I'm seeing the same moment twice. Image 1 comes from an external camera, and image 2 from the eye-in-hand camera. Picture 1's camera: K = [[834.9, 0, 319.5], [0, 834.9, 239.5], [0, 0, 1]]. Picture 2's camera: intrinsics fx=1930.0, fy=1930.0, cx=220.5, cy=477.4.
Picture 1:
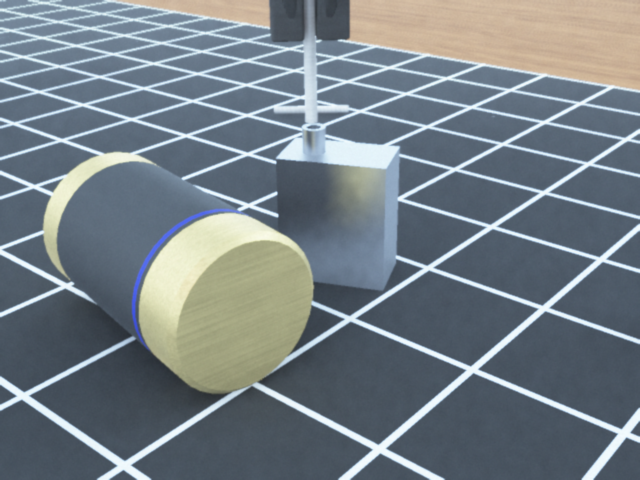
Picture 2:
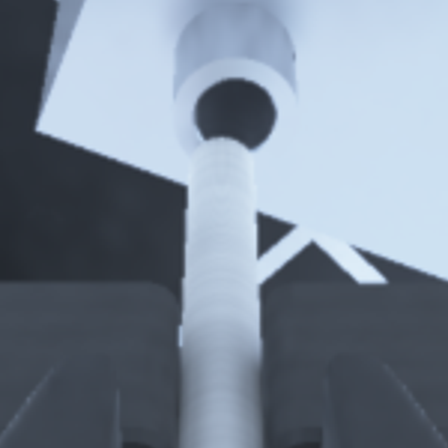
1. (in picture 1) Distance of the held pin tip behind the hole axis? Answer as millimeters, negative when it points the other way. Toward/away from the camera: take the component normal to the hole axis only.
-2.5

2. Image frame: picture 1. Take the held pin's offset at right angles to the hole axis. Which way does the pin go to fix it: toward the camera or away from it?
Away from the camera, 2.5 mm.

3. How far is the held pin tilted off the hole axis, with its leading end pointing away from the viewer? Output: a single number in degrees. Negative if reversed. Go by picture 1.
-5.8

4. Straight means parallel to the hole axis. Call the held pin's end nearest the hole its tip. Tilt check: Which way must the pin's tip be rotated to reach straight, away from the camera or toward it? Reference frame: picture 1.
The tip must be rotated 5.8° away from the camera.

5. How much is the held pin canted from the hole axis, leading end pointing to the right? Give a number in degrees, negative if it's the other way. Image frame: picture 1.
0.5

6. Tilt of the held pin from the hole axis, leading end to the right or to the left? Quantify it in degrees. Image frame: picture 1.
0.5° right

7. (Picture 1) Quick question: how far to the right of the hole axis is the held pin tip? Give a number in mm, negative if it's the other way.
-0.7
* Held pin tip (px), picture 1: (311, 121)
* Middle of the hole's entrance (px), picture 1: (313, 126)
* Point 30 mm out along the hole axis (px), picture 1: (312, 43)
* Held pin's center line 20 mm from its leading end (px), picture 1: (310, 64)
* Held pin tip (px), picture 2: (221, 169)
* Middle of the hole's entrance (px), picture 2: (235, 117)
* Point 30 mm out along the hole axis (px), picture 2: (238, 357)
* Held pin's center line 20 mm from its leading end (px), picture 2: (221, 294)
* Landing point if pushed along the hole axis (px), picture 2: (221, 150)
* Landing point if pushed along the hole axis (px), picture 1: (311, 129)

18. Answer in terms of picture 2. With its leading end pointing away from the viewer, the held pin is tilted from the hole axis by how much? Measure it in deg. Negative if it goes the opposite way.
5.8

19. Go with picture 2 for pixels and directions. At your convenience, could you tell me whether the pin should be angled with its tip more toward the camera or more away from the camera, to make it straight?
Toward

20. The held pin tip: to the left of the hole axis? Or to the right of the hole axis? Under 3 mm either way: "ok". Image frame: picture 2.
ok
